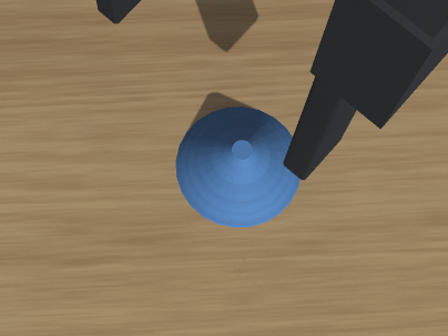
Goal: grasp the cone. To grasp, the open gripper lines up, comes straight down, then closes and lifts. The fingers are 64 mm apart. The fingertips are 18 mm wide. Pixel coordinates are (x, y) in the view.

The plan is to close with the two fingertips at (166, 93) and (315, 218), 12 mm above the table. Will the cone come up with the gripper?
No
